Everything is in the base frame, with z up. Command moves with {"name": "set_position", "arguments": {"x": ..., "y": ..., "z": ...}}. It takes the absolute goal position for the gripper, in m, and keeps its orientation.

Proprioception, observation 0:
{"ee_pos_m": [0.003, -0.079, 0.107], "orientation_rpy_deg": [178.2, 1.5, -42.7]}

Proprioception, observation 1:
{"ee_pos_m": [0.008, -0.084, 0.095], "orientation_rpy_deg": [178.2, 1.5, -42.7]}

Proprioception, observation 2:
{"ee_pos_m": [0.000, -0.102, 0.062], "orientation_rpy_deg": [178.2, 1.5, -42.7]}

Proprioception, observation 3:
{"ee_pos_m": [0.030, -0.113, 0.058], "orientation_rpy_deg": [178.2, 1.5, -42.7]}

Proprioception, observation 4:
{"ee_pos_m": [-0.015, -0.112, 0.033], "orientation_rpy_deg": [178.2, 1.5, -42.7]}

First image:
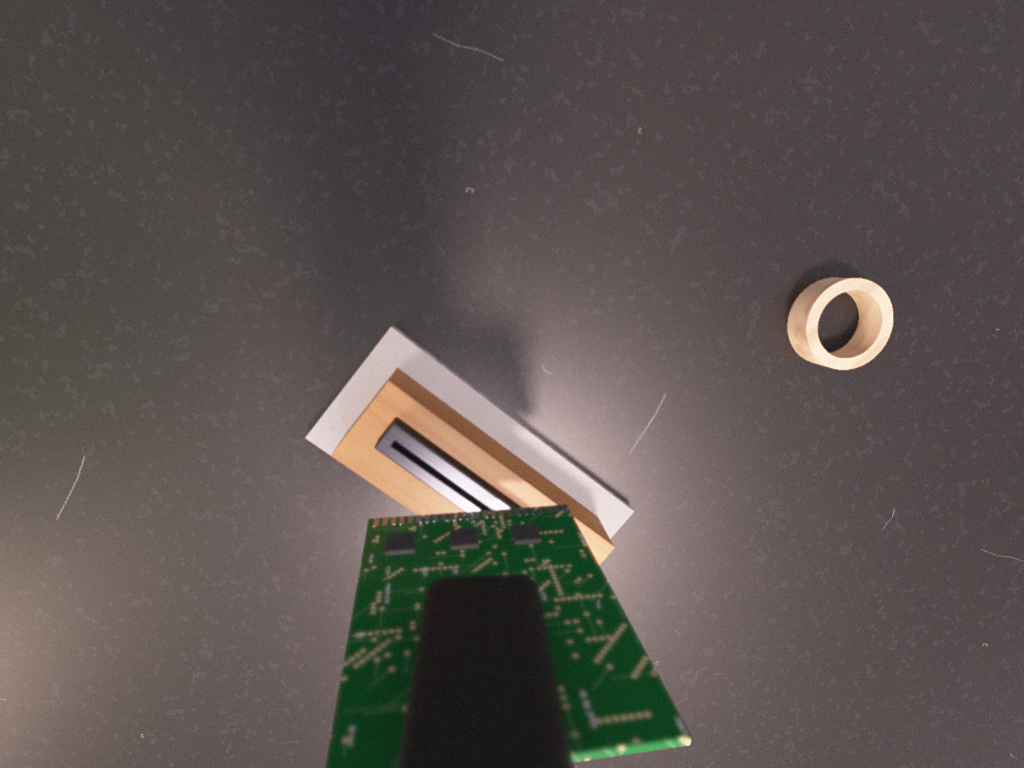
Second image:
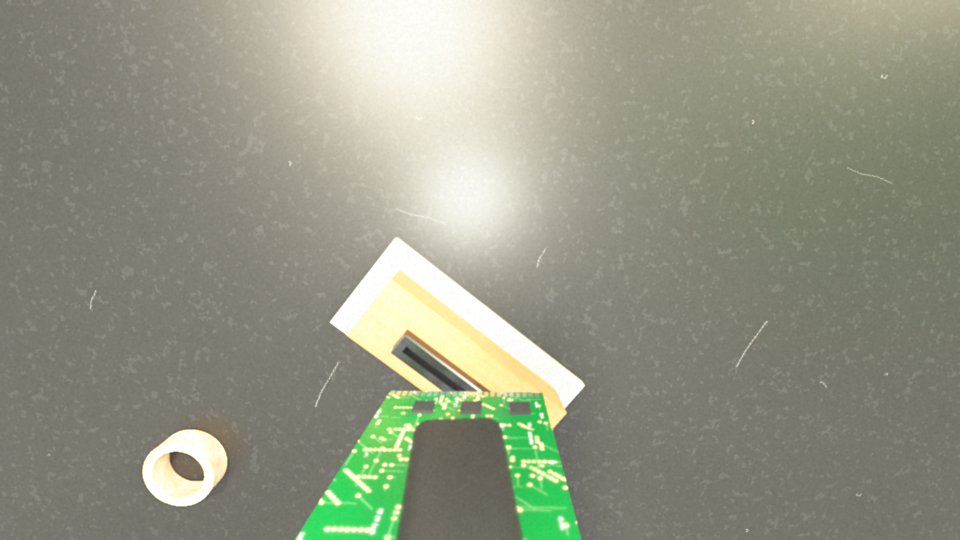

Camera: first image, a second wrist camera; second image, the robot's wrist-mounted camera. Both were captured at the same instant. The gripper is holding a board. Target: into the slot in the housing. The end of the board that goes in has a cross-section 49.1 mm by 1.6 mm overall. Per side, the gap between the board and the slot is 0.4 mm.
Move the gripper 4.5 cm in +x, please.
{"name": "set_position", "arguments": {"x": 0.030, "y": -0.112, "z": 0.033}}
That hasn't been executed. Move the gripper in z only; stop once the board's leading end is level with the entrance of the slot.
{"name": "set_position", "arguments": {"x": -0.015, "y": -0.112, "z": 0.029}}
